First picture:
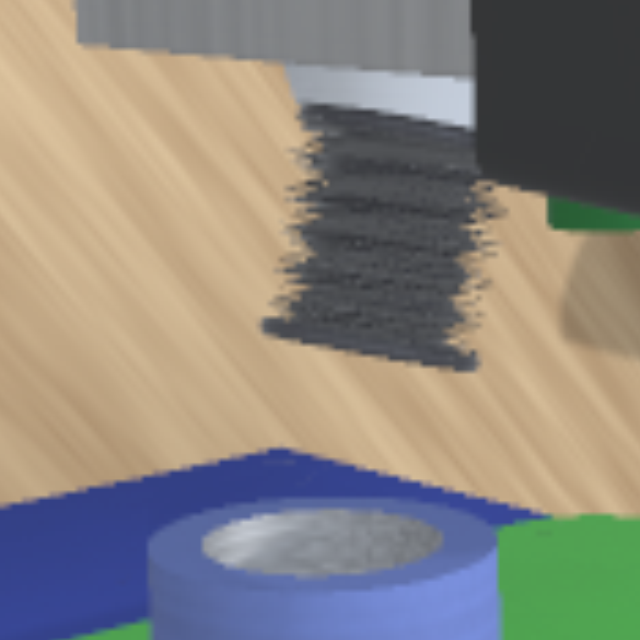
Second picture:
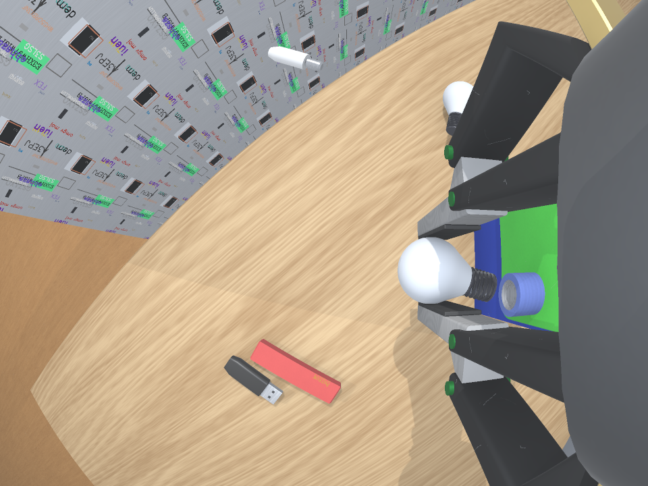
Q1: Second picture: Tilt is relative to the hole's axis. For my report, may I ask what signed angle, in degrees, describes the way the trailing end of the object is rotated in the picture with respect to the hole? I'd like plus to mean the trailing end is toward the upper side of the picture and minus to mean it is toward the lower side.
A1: +16°
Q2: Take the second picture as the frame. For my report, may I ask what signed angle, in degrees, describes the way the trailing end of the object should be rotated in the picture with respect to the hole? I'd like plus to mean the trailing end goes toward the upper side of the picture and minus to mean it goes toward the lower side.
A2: -16°
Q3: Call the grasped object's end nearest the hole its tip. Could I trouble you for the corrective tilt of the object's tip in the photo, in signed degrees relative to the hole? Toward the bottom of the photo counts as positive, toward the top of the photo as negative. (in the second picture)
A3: -16°
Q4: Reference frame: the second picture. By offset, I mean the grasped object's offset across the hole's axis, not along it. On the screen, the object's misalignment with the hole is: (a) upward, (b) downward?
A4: (a) upward
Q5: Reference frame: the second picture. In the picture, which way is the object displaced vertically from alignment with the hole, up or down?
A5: Up
